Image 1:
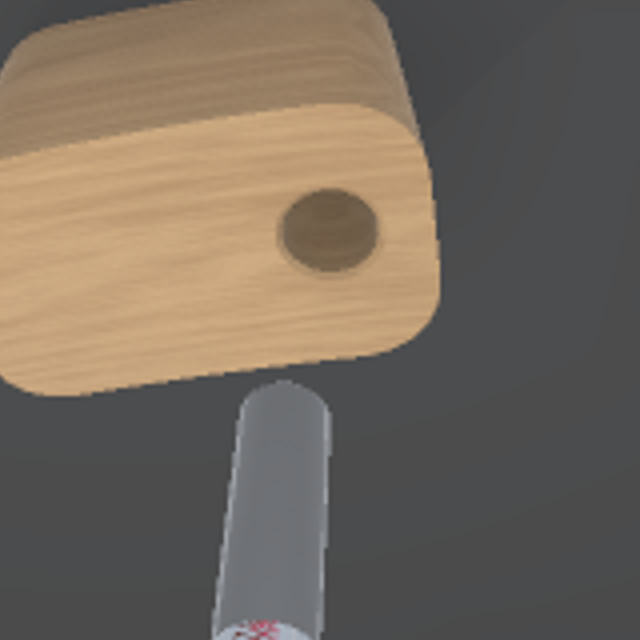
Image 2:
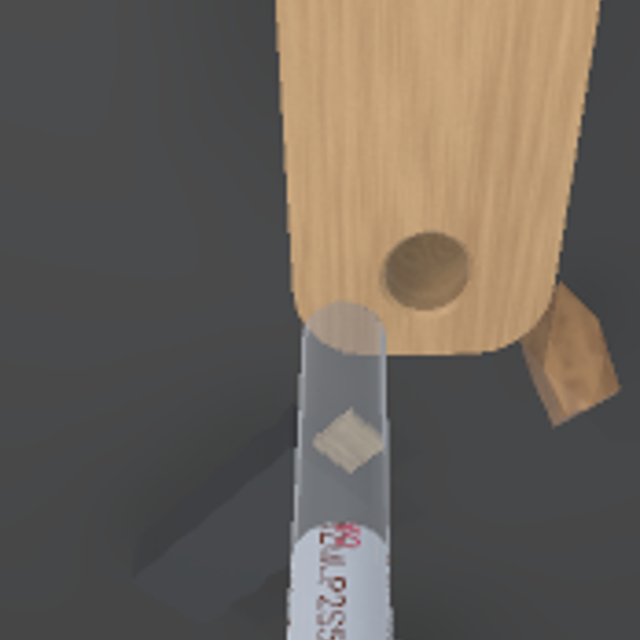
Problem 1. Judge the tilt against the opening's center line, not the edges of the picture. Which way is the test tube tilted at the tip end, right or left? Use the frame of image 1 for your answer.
Right
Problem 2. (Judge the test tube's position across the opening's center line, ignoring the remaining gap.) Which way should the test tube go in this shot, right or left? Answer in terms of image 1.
It should go right.
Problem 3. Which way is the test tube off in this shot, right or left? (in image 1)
It's off to the left.
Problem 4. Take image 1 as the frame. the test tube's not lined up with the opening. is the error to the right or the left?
to the left
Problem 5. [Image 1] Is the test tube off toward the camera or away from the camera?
away from the camera
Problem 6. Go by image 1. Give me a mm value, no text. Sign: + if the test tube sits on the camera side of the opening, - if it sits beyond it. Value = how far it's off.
-13.3
